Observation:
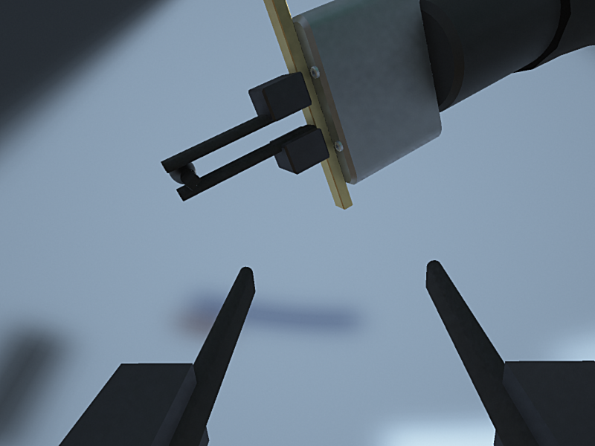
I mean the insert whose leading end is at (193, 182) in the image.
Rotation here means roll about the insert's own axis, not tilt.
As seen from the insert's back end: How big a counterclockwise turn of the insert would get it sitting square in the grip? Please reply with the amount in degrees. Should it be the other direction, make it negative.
24
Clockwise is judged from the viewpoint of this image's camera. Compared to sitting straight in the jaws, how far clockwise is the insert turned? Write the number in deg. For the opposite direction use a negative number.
-24
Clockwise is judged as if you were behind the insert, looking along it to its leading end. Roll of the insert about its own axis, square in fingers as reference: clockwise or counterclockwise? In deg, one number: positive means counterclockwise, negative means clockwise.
-24
